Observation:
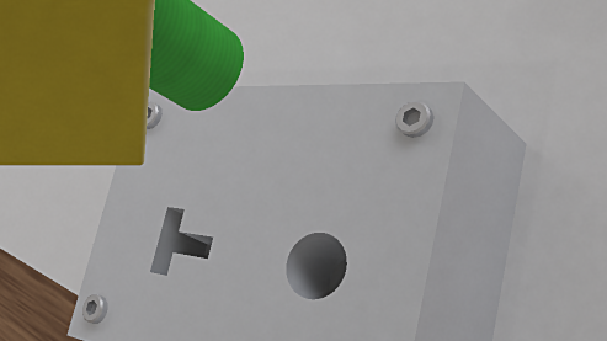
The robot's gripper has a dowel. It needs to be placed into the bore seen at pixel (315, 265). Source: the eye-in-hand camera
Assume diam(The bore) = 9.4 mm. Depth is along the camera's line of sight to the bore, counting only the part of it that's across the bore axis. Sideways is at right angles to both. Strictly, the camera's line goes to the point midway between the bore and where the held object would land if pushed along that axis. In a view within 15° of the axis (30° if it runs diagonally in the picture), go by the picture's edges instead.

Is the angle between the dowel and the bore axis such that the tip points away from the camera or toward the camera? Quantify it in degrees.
1 degree away
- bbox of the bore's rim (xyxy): [286, 232, 346, 299]
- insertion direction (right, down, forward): [0.67, 0.34, 0.66]
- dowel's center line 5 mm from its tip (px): (174, 47)
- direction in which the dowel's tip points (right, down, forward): [0.66, 0.33, 0.67]
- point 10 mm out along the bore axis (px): (275, 246)
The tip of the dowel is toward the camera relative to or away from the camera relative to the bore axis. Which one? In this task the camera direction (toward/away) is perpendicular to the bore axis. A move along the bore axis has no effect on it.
toward
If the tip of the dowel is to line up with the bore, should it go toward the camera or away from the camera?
away
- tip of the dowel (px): (205, 68)
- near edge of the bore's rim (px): (341, 281)
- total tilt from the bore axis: 1 degree
